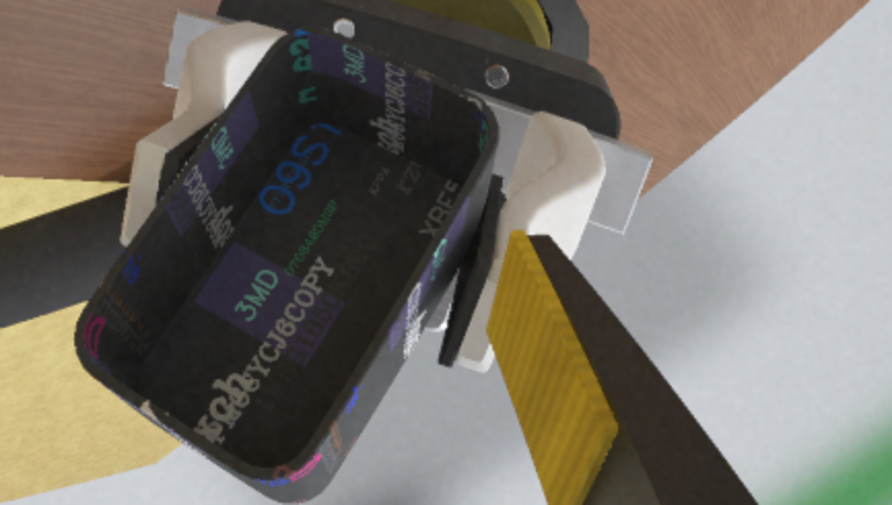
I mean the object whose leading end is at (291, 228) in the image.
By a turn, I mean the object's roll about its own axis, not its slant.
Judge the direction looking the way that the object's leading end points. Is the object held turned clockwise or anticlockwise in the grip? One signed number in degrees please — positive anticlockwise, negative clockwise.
+11
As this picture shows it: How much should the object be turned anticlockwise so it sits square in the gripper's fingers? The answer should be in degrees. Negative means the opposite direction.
+11
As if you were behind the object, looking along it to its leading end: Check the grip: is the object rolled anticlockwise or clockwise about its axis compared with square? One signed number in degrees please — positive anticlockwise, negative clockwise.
+11
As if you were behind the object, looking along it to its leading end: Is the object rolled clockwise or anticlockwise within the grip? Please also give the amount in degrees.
11° anticlockwise
